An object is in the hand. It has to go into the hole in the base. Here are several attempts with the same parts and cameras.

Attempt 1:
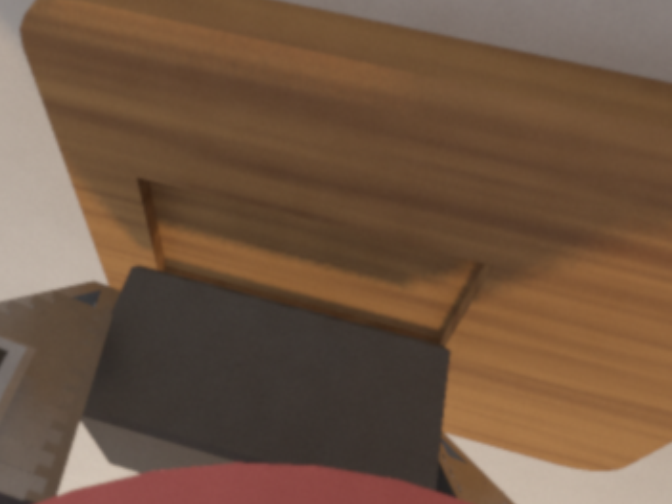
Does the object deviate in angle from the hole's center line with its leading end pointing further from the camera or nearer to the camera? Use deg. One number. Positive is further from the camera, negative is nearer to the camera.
0
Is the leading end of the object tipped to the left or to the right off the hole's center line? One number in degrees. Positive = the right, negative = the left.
0
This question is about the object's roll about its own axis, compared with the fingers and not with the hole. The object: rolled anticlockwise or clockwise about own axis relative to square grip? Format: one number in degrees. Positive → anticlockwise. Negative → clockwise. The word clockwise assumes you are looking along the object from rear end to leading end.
22
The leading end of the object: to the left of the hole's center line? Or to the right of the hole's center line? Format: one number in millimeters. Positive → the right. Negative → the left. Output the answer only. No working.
-0.1
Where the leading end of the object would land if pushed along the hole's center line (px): (299, 282)

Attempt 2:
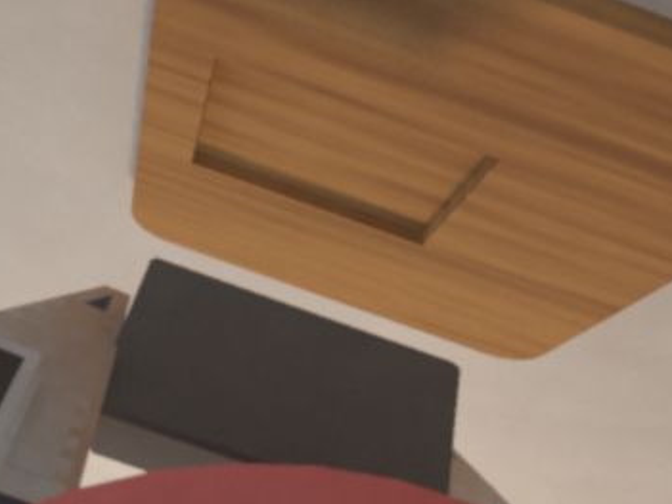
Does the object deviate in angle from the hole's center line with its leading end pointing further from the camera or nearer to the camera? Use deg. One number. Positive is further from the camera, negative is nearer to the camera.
0
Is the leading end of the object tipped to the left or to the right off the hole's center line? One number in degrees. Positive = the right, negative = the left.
0
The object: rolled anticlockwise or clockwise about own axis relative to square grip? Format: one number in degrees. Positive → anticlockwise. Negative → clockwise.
11
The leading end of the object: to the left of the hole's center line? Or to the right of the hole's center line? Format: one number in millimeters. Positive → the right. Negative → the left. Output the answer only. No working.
0.4
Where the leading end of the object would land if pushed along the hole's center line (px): (334, 155)

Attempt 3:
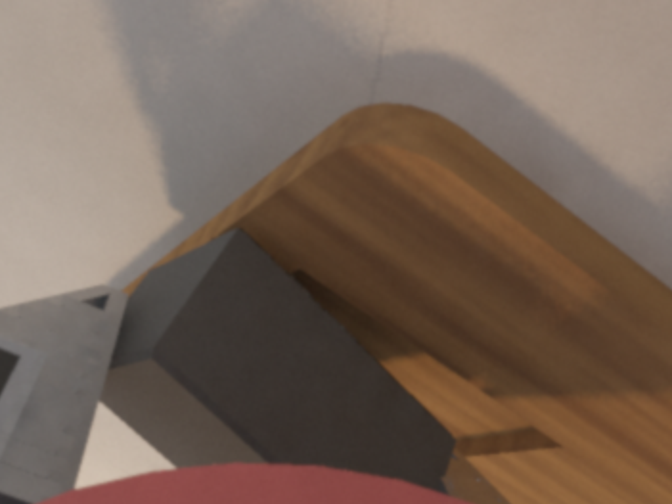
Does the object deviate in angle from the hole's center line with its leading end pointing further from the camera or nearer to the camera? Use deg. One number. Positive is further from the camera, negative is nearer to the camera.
3
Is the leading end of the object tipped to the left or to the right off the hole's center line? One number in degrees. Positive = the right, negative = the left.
7
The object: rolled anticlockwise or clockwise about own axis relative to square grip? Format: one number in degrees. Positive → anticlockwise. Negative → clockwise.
-12
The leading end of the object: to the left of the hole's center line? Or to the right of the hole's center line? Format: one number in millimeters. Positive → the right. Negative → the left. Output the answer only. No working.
-13.5
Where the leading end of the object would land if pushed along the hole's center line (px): (303, 326)

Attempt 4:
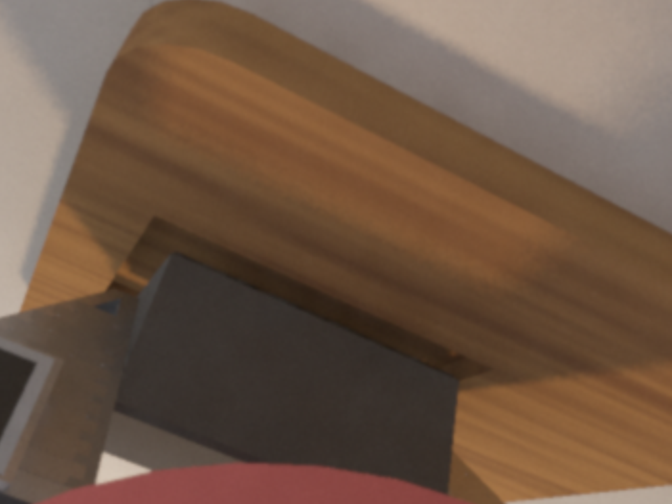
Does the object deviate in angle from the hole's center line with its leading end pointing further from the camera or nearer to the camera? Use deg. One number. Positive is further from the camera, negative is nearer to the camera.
0
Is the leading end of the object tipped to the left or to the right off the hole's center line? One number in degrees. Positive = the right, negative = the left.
0
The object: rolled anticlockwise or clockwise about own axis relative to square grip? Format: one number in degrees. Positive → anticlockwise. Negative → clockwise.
0
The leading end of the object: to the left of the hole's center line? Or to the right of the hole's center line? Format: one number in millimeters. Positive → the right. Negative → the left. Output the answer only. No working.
0.6
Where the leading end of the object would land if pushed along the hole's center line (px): (283, 337)

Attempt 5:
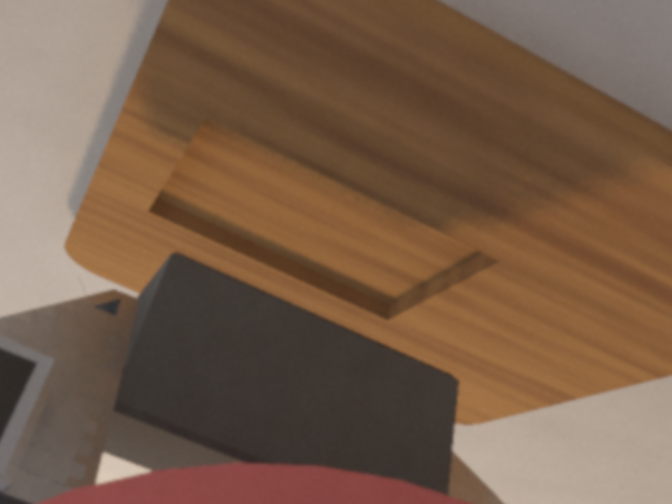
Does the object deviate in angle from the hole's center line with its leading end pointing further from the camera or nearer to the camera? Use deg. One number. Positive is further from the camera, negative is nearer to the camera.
0
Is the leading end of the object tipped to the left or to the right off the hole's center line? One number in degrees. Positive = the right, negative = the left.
0
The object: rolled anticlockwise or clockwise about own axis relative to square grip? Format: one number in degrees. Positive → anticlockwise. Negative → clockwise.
0
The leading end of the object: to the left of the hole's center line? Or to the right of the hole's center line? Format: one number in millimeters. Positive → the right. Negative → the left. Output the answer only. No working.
0.0
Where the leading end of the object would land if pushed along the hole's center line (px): (310, 234)
